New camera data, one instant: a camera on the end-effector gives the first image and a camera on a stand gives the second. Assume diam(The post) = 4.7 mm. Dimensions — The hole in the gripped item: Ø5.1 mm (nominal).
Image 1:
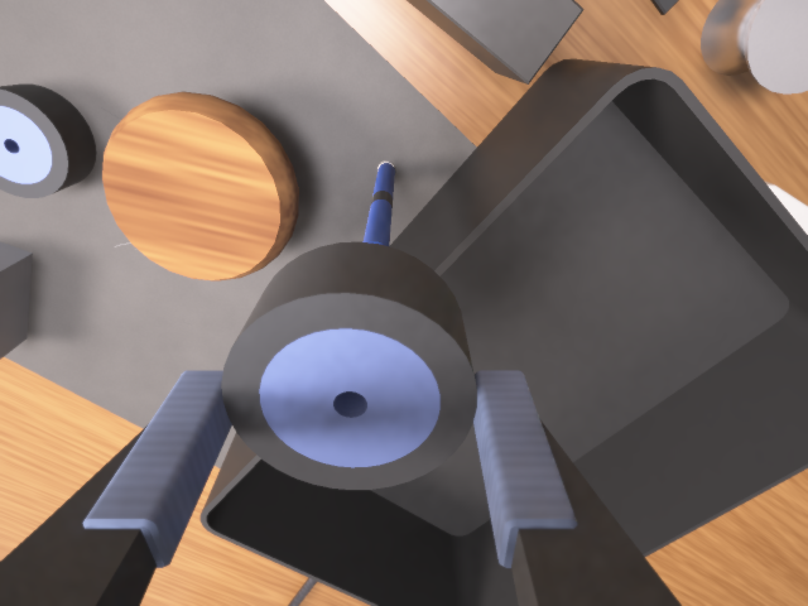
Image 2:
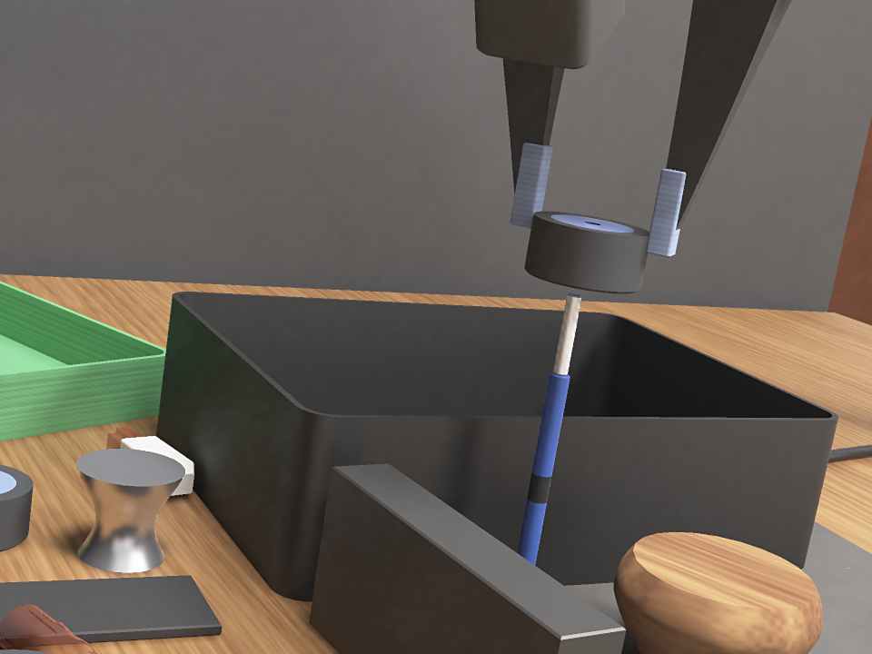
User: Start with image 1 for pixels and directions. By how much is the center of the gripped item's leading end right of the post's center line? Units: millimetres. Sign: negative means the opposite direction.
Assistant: 0
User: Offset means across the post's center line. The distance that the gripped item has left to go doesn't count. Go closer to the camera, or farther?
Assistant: Closer.
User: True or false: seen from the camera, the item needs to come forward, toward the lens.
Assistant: True
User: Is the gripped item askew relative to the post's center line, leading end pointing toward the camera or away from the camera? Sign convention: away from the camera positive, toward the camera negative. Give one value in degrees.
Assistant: 0.0
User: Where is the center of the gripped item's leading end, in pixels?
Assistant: (360, 336)
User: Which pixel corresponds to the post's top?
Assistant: (366, 310)
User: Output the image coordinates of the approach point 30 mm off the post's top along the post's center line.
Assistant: (350, 423)
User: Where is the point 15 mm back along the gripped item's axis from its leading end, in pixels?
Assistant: (352, 389)
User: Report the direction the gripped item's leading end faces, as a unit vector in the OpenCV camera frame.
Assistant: [0.00, -0.49, 0.87]
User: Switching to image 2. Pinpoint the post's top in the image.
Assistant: (574, 295)
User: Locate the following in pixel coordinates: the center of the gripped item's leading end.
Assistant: (582, 279)
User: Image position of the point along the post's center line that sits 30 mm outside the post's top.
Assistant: (591, 202)
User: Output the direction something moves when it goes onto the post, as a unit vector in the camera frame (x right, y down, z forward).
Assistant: [-0.16, 0.96, 0.22]
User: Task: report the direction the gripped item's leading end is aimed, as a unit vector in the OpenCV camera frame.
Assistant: [-0.16, 0.96, 0.22]
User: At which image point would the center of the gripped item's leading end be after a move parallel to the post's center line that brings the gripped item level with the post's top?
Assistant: (579, 294)
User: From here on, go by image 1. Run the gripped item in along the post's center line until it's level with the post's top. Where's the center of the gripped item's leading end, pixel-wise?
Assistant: (363, 322)
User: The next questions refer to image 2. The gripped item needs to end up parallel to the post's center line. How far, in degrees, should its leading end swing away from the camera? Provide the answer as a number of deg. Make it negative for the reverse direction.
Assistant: -0.1
